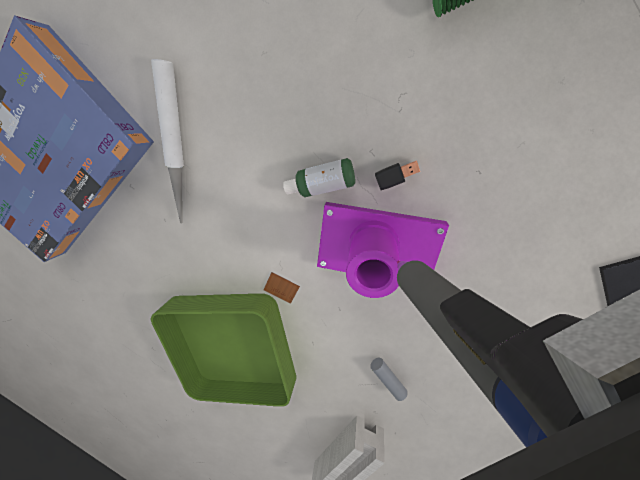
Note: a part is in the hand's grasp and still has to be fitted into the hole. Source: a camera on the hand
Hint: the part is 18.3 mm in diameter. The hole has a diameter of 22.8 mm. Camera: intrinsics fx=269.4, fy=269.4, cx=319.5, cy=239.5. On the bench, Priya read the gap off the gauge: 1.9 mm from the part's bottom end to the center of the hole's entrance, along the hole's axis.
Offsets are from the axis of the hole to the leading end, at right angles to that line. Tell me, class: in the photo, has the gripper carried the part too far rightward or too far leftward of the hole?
It has carried it too far rightward.
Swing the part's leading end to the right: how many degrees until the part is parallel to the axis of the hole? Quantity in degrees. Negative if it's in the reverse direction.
12
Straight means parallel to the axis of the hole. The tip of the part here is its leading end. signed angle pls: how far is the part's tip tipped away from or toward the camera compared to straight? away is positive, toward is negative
+11°
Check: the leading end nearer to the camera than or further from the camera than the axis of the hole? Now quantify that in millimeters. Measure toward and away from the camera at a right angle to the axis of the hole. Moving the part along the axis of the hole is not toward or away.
nearer, 10.2 mm
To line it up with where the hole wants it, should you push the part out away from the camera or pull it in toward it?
Push out
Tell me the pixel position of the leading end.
(398, 262)
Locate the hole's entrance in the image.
(373, 275)
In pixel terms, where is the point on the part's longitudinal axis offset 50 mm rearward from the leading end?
(430, 292)
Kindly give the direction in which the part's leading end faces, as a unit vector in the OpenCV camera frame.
[0.00, -0.20, 0.98]
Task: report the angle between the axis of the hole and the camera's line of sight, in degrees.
31°
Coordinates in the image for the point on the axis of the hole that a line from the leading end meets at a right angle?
(373, 276)
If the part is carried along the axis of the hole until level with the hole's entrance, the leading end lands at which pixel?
(398, 260)
